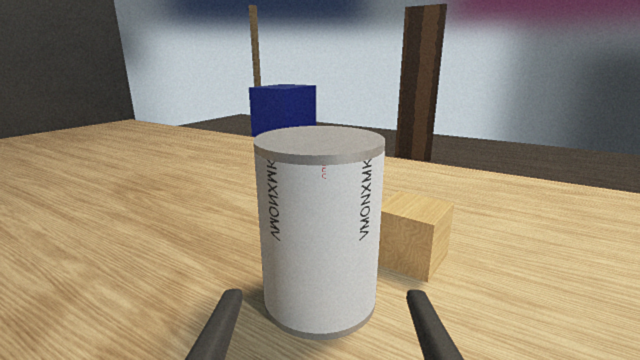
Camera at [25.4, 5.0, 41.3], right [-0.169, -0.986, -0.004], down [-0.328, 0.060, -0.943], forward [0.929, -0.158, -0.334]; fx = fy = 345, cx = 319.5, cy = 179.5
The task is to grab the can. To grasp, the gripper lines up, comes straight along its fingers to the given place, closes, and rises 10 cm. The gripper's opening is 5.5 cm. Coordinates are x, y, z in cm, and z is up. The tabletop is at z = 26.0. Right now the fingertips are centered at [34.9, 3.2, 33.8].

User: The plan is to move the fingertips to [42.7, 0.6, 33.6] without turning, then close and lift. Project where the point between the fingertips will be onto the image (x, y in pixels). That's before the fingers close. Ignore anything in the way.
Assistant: [345, 203]

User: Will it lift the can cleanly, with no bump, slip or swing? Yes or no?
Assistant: No

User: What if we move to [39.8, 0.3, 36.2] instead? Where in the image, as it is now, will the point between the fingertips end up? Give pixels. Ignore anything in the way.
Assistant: [367, 176]

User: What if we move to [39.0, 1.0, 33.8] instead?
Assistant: [356, 232]

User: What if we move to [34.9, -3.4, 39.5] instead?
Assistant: [533, 117]

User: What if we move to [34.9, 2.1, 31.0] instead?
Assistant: [354, 354]
